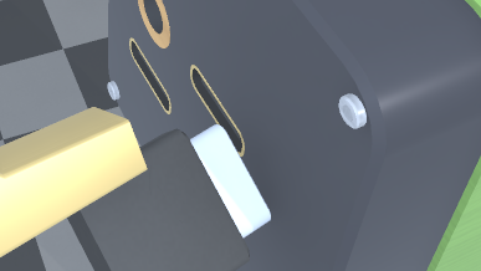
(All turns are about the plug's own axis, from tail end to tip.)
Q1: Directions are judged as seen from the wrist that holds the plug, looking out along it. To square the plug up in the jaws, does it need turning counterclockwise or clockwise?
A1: Clockwise
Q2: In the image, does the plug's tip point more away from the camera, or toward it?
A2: Away
